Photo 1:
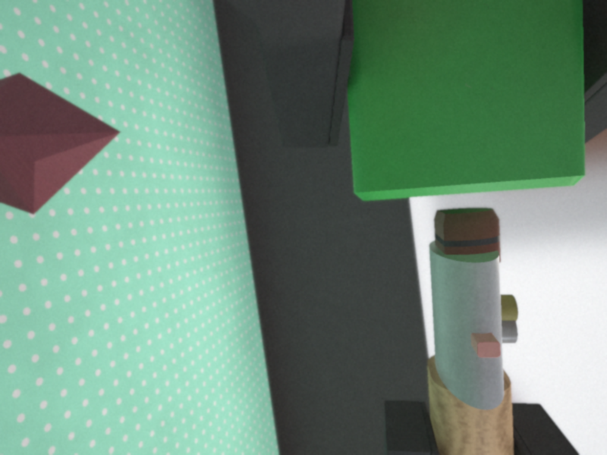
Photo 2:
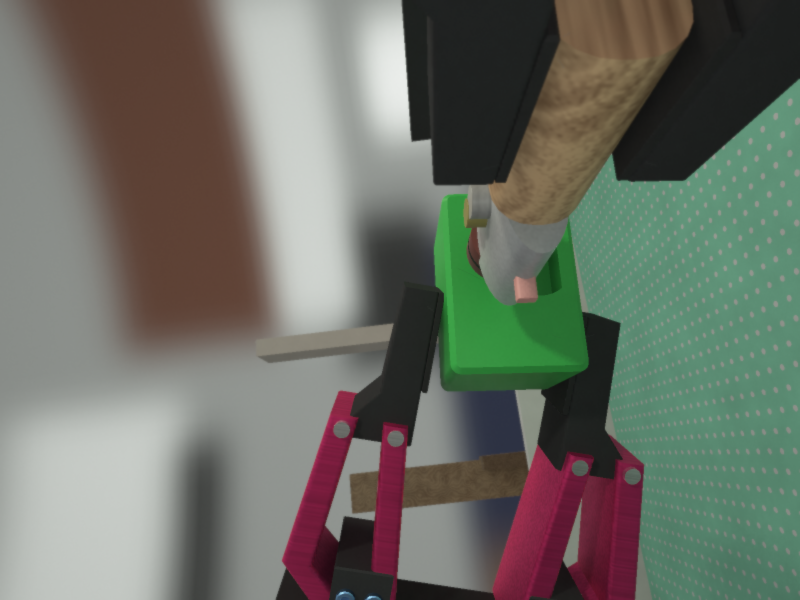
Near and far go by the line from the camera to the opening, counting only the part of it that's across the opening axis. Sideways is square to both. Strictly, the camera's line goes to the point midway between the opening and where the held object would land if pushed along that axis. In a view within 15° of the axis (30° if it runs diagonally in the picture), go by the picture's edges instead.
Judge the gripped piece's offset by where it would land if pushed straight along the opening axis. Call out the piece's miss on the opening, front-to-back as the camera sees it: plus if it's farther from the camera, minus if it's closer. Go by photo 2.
-6 mm
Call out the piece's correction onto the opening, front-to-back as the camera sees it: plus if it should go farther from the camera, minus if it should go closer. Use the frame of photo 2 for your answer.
+6 mm
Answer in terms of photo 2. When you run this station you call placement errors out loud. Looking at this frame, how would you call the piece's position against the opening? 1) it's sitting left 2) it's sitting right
1
